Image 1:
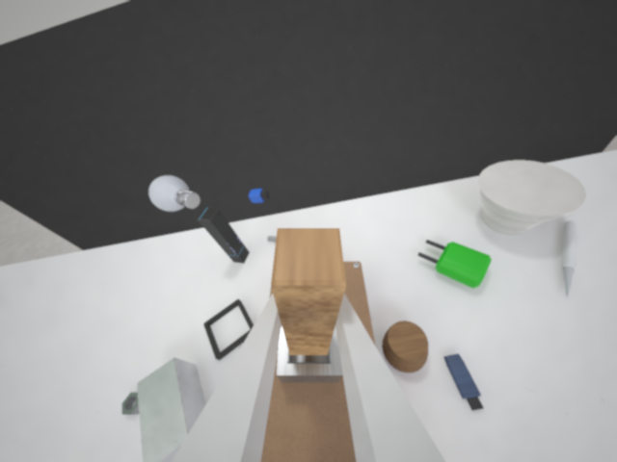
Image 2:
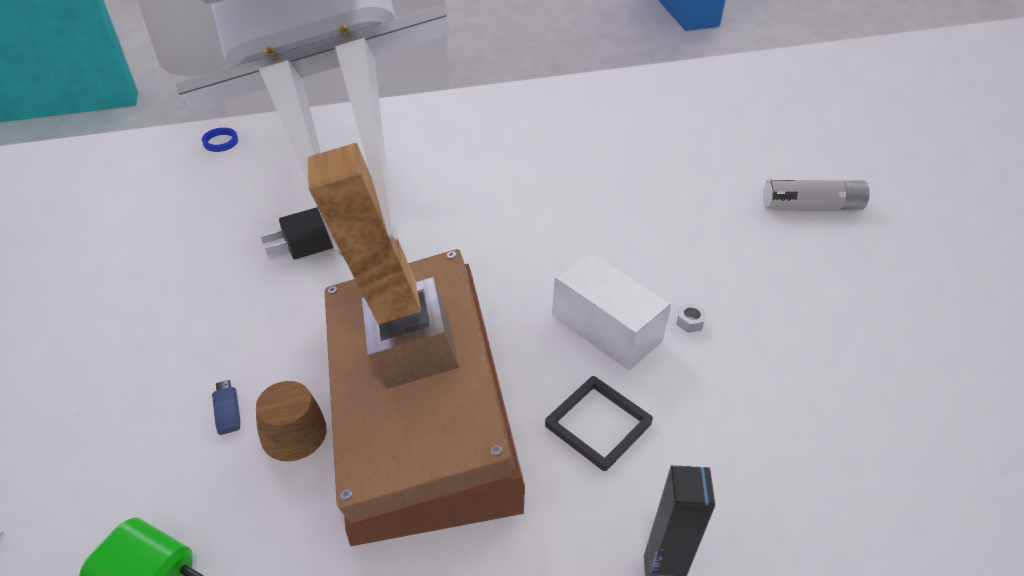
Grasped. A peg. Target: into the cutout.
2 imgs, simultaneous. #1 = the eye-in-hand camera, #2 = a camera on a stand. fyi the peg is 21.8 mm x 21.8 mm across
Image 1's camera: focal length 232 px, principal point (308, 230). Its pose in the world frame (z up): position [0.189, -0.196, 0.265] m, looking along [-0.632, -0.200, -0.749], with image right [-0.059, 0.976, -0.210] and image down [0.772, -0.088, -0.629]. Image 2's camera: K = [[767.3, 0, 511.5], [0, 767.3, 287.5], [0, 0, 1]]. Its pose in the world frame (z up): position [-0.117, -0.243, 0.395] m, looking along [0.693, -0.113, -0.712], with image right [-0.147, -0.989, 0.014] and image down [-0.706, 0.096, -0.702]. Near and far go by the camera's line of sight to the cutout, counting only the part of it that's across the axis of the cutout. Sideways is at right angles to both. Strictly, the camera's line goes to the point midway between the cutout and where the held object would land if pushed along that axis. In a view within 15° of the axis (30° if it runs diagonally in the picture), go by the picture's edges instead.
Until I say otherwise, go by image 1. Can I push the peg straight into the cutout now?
Yes. It's lined up and straight, so guide it straight in.
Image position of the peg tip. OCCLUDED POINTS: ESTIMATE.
(308, 335)
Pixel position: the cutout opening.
(309, 340)
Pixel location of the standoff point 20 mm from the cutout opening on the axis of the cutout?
(309, 330)
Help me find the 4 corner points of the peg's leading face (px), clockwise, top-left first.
(293, 319), (323, 319), (325, 353), (291, 353)
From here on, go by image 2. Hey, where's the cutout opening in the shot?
(401, 314)
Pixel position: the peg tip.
(397, 303)
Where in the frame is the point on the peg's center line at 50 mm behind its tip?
(364, 231)
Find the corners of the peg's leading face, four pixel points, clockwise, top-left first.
(377, 295), (414, 284), (419, 312), (380, 323)
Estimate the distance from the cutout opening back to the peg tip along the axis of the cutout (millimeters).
8.6 mm
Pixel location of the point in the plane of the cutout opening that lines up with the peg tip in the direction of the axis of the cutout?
(402, 314)
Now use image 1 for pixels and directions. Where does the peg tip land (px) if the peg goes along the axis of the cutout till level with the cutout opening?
(308, 339)
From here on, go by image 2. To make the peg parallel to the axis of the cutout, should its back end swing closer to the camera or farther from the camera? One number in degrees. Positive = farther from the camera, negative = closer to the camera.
0
